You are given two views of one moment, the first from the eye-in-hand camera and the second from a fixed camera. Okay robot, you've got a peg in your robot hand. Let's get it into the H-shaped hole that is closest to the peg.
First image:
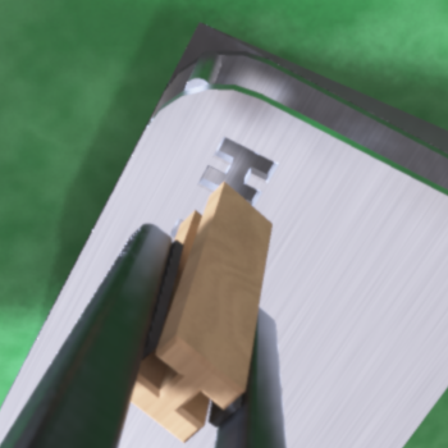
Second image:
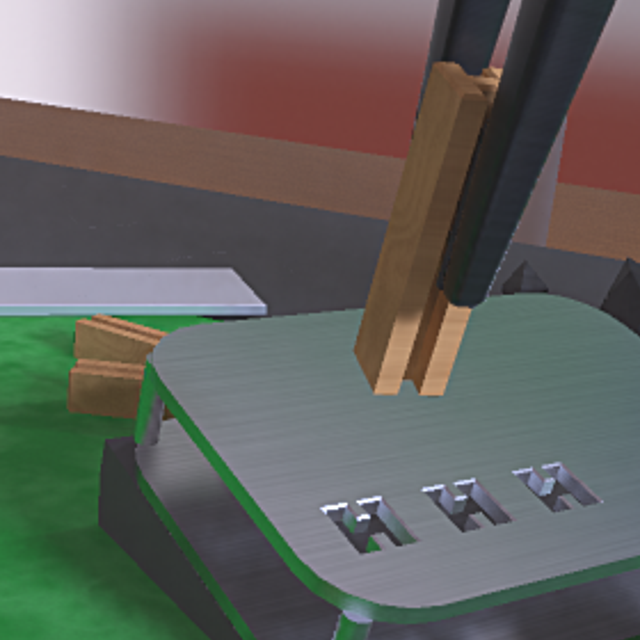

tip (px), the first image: x=227, y=222
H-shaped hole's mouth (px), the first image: x=237, y=174
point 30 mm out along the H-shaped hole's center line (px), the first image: x=220, y=251
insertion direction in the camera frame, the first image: [0.01, -0.37, 0.93]
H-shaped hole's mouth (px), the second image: x=371, y=524
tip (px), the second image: x=396, y=376
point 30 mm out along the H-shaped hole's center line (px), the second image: x=420, y=367
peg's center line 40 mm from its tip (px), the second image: x=476, y=116
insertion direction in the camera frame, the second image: [-0.21, 0.80, 0.56]
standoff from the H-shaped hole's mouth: 30.2 mm
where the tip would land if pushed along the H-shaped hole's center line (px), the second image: x=347, y=536
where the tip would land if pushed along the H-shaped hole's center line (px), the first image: x=243, y=148

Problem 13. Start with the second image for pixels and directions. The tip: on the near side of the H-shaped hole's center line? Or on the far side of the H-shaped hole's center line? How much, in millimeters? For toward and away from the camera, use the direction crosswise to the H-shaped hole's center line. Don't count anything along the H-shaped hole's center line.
near side, 4.9 mm

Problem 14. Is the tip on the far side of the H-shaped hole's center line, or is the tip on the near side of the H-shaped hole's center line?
near side

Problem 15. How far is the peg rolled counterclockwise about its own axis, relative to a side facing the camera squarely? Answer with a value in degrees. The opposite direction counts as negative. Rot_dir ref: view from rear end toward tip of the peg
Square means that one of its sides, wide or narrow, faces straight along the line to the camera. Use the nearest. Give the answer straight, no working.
+27

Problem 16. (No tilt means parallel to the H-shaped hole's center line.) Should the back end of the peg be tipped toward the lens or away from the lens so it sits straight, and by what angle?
Away from the lens, 2°

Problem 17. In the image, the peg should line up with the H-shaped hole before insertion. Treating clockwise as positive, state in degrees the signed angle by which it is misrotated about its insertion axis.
+15°

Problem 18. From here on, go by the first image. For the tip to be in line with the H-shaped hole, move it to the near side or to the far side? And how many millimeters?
far side, 5.7 mm

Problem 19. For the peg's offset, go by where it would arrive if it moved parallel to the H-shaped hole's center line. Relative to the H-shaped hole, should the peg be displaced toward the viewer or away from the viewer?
Away from the viewer
